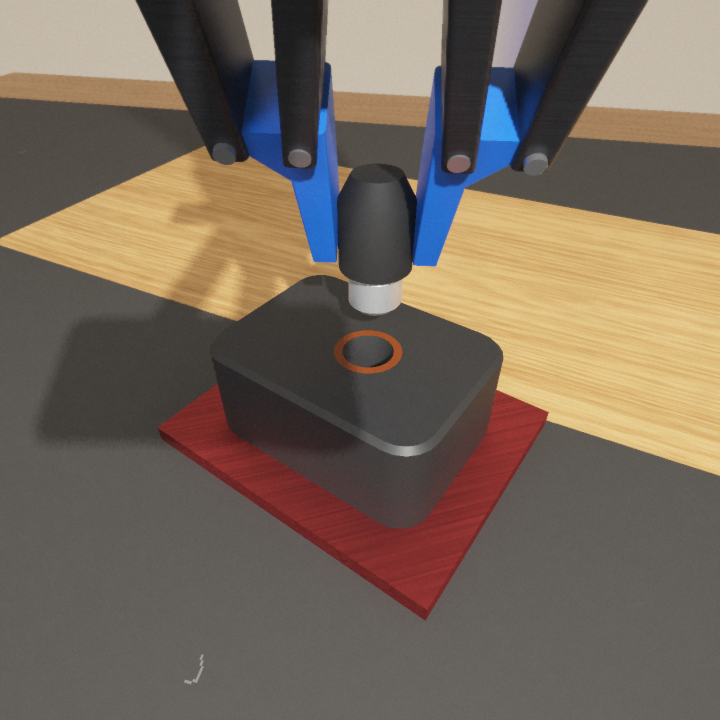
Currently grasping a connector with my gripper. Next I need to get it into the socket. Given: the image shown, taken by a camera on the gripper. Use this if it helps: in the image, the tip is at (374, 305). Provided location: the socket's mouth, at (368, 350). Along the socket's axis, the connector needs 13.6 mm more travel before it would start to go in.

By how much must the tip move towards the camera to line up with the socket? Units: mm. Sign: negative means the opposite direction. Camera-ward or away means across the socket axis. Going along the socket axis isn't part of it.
6
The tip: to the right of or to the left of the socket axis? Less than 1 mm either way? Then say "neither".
Right
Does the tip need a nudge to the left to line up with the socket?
Yes
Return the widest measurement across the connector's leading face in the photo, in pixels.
36 px
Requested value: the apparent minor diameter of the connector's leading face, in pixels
20 px
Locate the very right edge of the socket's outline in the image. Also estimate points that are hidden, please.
(393, 351)
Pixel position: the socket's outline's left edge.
(342, 350)
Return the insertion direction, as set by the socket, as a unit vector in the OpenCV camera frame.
[0.00, 0.77, 0.64]
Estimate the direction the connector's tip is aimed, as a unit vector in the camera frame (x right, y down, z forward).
[0.00, 0.77, 0.64]
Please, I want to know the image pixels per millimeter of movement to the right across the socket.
3.2
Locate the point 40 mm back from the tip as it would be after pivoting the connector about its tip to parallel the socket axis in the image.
(377, 176)
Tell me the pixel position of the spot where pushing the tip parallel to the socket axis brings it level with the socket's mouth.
(374, 340)
